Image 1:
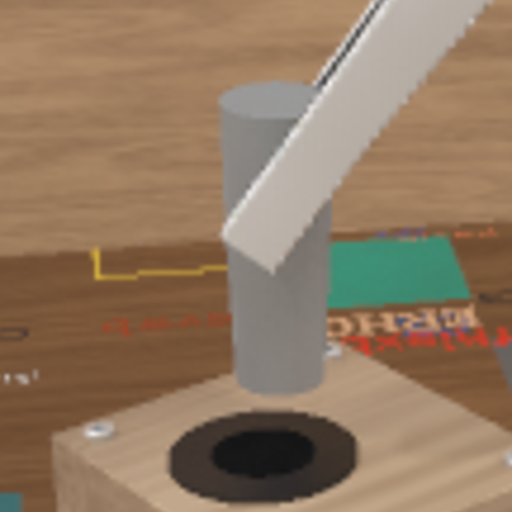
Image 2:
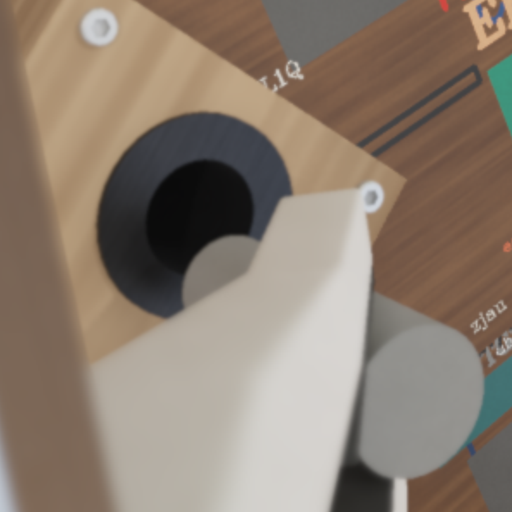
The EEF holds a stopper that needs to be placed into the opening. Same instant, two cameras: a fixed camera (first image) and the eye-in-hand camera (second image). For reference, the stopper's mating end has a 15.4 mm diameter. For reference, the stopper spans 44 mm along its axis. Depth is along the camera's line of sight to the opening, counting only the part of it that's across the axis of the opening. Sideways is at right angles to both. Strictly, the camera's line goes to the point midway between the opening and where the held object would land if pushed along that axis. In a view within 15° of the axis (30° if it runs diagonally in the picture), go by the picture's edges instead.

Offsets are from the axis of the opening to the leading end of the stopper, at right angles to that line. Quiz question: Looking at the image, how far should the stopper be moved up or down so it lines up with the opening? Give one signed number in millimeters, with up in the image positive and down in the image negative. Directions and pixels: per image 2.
+6.2 mm
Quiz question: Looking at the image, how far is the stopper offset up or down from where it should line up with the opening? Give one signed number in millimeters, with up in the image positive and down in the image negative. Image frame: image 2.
-6.2 mm
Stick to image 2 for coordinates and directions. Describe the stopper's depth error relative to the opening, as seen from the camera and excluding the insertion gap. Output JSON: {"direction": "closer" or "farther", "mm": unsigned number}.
{"direction": "farther", "mm": 3.3}
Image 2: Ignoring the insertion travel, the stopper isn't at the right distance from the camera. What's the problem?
It's too far from the camera.
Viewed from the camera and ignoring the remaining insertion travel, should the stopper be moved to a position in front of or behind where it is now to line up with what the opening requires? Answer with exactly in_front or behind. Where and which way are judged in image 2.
in_front
